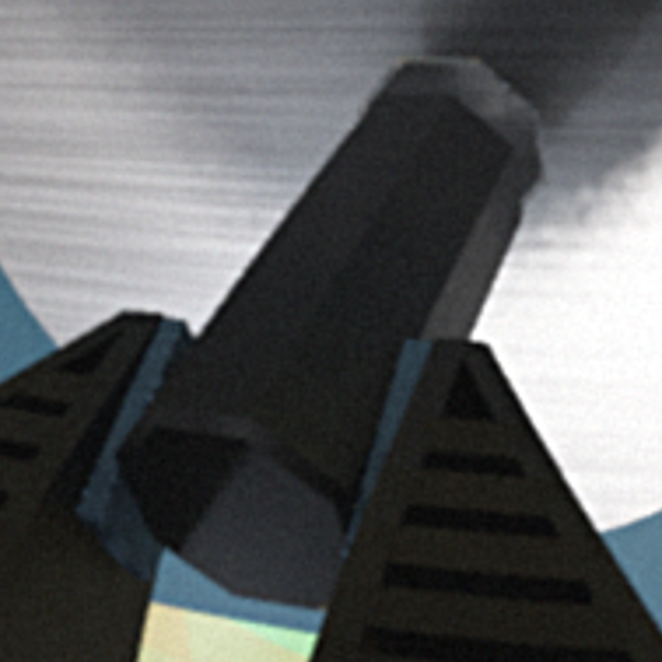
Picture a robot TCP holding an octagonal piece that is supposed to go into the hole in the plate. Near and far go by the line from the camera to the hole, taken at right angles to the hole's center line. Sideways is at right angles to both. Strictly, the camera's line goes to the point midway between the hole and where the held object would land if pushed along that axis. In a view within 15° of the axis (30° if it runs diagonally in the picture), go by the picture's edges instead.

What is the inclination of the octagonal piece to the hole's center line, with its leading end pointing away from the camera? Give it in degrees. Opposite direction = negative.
0
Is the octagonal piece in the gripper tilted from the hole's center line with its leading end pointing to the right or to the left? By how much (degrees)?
0 degrees
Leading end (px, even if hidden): (433, 174)
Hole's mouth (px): (450, 146)
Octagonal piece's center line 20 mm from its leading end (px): (364, 291)
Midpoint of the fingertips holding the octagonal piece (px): (310, 363)
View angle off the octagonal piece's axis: 35 degrees
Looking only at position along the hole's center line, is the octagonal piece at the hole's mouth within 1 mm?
No
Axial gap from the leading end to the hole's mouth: 5.9 mm
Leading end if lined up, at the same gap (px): (433, 174)
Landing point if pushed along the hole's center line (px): (450, 146)
